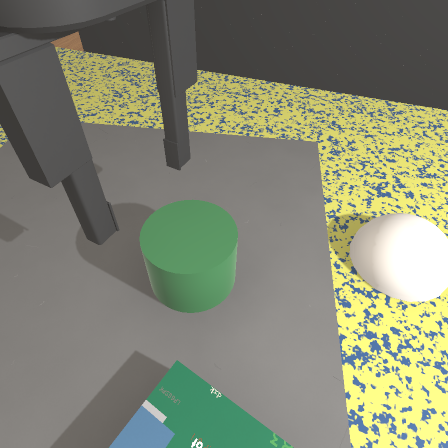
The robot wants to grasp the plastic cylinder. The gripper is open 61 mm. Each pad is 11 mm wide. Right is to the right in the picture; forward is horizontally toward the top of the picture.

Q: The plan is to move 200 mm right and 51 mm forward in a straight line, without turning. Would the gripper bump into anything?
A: No
